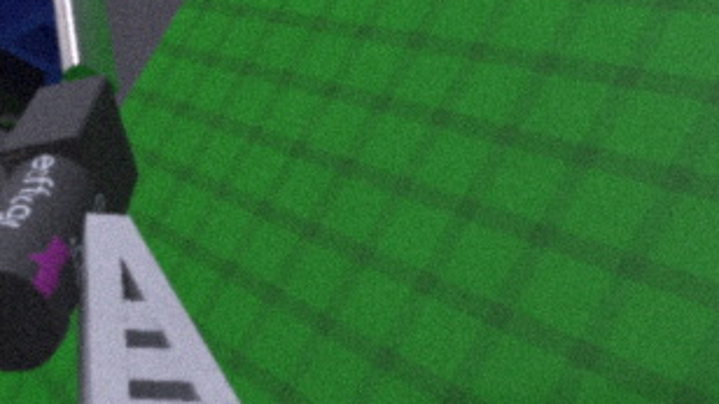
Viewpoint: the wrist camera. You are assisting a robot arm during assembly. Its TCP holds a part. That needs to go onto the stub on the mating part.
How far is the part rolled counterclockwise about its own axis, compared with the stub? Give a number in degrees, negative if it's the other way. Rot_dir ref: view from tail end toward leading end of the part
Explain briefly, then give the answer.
Across its leading end, its midline runs from (54, 139) to (124, 125)
Matched to the stub, that would run from (62, 152) to (116, 111)
So it's rolled about 25° clockwise
Answer: -25

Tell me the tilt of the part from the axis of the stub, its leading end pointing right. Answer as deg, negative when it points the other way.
14

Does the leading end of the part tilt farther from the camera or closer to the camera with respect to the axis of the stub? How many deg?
farther, 27 degrees

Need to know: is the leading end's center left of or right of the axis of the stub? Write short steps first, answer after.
Leading end at (88, 132), stub at (90, 82)
Gap along the axis ≈ 10.8 mm
Pushed straight on, it lands at (81, 76)
Its miss has a component of 8.9 px left
Scale that way ≈ 6.77 px/mm
Offset = 8.9 / 6.77 = 1.3 mm
Answer: left

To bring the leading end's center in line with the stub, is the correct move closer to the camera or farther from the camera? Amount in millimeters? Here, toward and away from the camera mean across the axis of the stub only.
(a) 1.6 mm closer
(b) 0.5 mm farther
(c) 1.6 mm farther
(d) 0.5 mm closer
c

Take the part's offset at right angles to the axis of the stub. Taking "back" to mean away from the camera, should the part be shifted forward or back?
back

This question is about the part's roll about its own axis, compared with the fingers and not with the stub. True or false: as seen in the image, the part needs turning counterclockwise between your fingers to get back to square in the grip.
False

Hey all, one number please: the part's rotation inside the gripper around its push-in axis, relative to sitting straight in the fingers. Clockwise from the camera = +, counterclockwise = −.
-21°

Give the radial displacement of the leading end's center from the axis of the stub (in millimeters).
2.0 mm

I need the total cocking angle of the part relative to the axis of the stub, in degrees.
30 degrees
